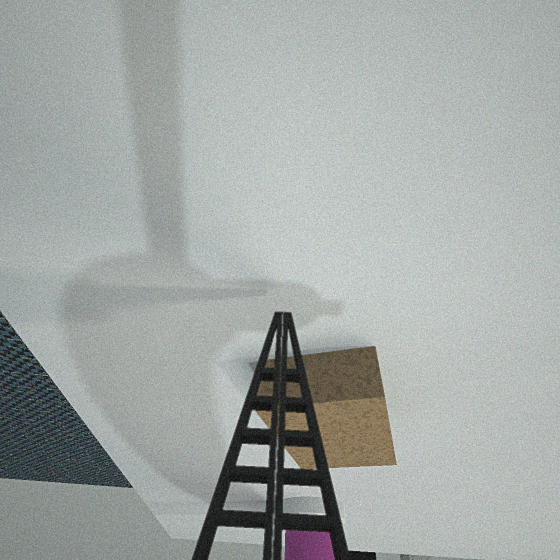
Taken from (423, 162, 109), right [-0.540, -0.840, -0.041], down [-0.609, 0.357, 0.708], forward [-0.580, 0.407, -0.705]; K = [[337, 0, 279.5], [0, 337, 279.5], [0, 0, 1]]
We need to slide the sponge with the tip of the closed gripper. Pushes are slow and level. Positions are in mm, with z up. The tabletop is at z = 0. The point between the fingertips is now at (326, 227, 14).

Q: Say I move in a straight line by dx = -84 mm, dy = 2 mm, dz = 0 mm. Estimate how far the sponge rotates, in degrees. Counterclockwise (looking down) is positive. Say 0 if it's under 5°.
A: -16

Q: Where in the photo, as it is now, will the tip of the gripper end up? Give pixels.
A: (356, 393)
